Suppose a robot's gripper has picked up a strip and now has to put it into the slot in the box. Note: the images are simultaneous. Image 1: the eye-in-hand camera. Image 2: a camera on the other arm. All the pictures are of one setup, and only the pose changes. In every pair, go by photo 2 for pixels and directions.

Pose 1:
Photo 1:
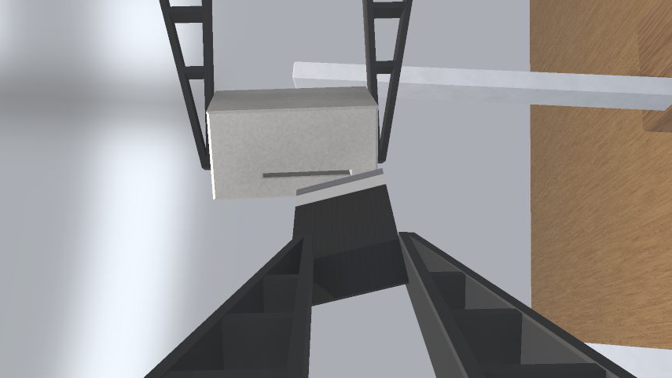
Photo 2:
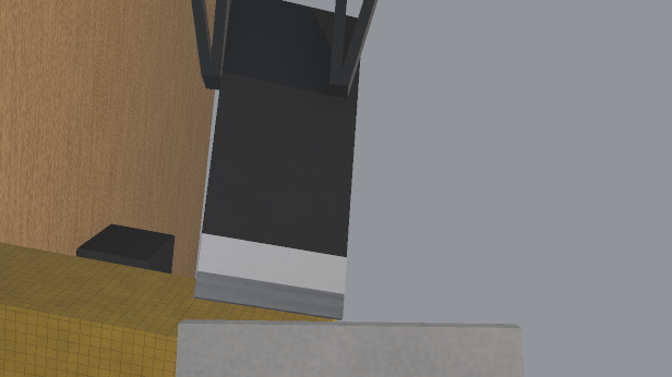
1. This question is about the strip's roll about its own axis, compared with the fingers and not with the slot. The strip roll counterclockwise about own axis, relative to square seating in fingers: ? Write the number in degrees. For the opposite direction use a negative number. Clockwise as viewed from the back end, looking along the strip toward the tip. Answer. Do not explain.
+14

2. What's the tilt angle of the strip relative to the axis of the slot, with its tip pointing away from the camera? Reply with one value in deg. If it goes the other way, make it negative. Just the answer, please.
-3

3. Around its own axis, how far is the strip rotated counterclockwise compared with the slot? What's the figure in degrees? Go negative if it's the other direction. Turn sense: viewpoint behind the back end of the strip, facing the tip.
+14
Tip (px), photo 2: (269, 308)
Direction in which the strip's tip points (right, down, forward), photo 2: [-0.08, 0.95, -0.31]

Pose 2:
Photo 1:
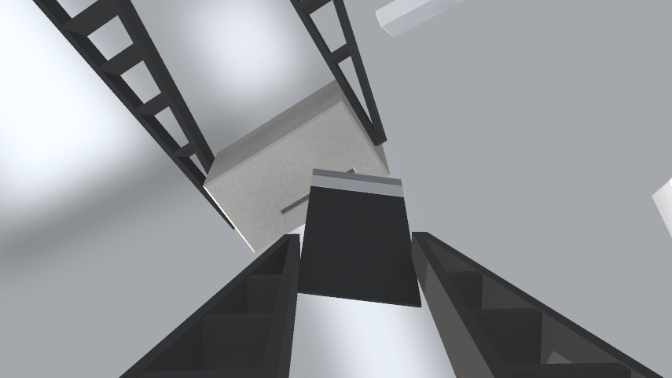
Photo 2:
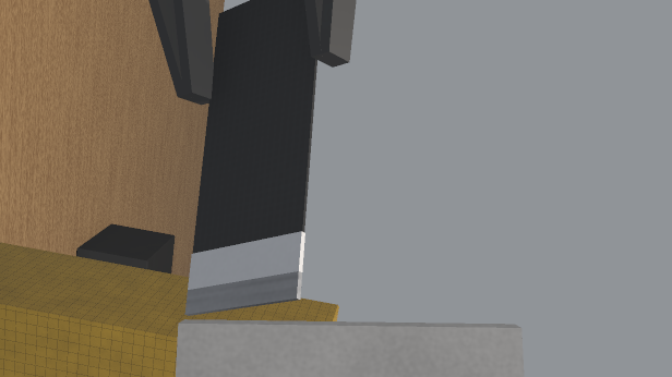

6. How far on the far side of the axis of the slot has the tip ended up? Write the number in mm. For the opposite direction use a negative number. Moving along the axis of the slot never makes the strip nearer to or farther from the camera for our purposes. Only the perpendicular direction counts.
-0.2

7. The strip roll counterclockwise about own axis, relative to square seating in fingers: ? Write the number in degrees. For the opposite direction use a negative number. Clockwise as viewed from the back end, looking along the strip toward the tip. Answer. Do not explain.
-8

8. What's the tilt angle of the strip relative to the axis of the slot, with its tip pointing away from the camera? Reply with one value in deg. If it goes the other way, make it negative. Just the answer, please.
0

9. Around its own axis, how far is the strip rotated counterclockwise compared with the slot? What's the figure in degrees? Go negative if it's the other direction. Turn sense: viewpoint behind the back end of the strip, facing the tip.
-39
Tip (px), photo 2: (239, 307)
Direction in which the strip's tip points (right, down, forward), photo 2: [-0.07, 0.96, -0.27]

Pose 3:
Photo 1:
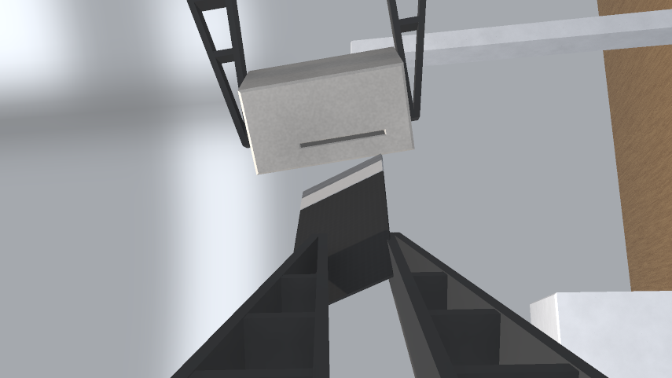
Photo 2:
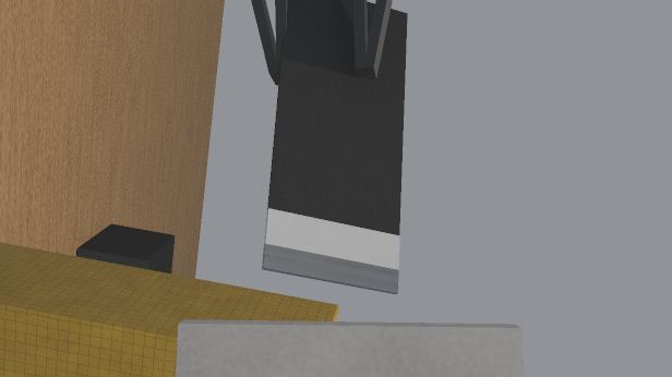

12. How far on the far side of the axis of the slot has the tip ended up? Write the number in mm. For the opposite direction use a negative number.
+5.6

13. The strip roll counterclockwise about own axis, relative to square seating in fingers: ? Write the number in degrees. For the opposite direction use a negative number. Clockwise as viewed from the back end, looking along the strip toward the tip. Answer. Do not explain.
+28

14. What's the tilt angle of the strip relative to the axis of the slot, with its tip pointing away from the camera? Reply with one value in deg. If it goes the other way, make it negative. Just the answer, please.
-4

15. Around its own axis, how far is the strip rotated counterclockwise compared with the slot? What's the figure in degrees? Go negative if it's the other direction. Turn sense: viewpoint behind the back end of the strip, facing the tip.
+19
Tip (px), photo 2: (331, 281)
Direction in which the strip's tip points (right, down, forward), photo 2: [-0.06, 0.94, -0.33]

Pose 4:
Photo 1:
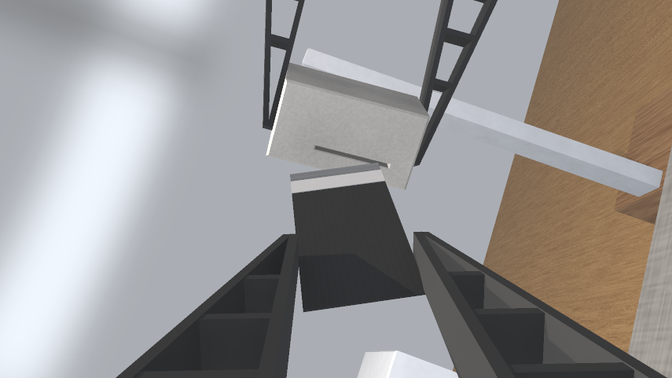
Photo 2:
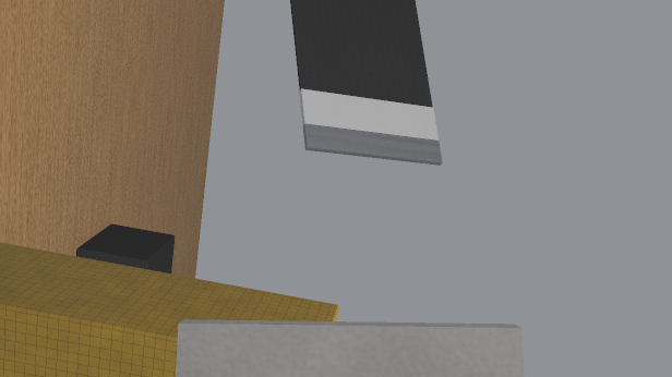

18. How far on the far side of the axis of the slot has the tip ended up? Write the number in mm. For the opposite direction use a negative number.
-4.0

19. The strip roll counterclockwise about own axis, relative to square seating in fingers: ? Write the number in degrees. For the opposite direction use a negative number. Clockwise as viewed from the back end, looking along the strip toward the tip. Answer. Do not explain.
+5

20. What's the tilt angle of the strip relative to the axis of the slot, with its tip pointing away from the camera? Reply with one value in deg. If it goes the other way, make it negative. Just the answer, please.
-5

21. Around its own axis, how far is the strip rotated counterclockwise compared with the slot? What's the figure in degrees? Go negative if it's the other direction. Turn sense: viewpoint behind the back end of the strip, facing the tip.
+21
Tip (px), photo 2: (375, 156)
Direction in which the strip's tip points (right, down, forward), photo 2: [0.10, 0.94, -0.34]

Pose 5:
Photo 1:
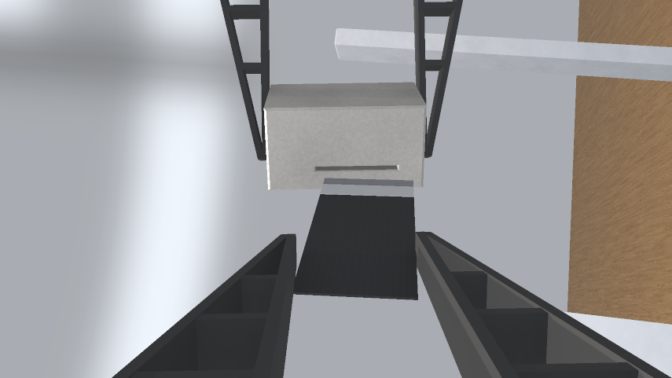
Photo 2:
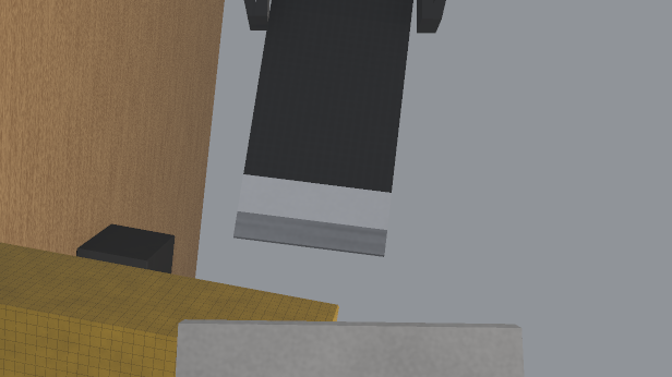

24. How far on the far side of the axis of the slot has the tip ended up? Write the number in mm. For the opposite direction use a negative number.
-2.5

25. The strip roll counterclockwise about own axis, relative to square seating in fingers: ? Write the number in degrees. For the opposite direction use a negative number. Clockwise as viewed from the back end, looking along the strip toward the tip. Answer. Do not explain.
0

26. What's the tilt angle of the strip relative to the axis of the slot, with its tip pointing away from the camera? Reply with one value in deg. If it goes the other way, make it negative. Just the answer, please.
0

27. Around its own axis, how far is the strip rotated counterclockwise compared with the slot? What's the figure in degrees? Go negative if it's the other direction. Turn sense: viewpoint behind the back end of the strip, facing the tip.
0
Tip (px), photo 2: (308, 246)
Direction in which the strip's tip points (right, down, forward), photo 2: [-0.13, 0.96, -0.25]
